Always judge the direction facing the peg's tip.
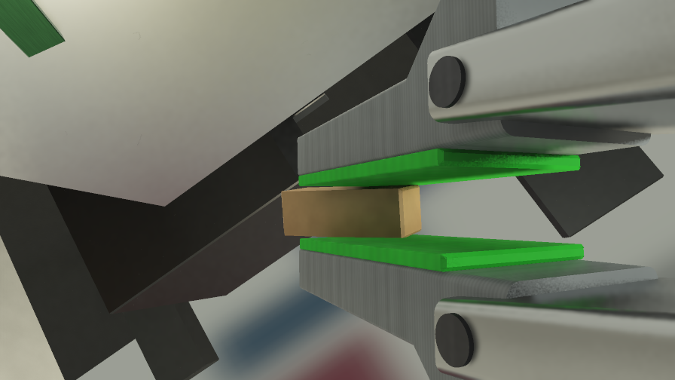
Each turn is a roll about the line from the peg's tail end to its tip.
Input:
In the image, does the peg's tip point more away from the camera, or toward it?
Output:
Away
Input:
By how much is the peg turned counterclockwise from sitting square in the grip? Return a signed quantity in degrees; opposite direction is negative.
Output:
-7
